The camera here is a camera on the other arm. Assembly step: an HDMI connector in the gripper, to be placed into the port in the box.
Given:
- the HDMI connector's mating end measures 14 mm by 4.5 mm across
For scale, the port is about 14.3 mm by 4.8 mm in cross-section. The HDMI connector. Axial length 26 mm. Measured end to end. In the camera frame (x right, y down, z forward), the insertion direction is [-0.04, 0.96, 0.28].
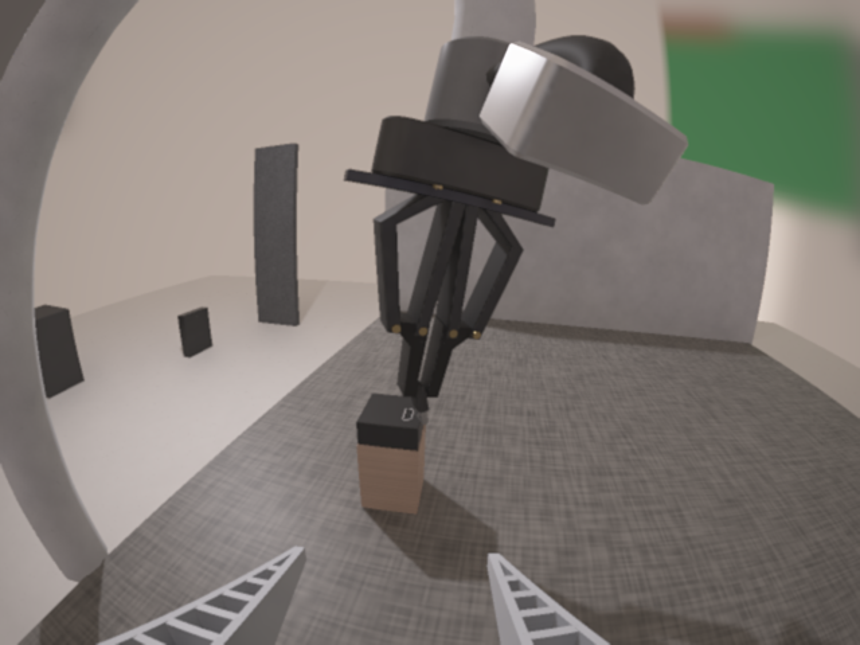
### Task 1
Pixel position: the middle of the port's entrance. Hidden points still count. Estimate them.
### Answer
(408, 414)

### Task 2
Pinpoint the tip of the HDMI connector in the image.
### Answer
(423, 419)

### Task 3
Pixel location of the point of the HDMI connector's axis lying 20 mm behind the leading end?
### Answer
(417, 391)

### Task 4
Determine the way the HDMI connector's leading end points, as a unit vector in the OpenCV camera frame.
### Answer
[0.15, 0.96, 0.25]

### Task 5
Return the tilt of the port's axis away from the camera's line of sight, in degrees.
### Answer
60 degrees

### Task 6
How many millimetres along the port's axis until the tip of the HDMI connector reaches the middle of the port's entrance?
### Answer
4 mm

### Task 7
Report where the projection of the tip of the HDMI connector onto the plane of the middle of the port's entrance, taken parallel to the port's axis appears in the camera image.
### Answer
(422, 425)

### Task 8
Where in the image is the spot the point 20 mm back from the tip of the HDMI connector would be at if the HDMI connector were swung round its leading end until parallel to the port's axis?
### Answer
(424, 391)

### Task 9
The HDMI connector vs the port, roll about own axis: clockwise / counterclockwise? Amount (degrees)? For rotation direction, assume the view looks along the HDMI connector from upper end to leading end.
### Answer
Hard to tell from this view: probably between 21 degrees counterclockwise and 50 degrees counterclockwise. A closer look or another angle would help.

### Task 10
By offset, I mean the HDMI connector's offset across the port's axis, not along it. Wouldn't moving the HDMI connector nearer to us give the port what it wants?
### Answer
No

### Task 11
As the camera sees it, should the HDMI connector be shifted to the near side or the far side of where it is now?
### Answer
the far side

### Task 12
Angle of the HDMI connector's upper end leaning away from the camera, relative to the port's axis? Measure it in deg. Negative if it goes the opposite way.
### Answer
+2

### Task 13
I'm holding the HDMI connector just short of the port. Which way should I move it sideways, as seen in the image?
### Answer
Left.

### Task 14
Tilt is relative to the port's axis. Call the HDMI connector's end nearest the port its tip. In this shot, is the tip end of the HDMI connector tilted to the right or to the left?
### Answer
It's tilted to the right.

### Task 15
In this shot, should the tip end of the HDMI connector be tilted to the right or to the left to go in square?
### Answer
It should be tilted to the left.
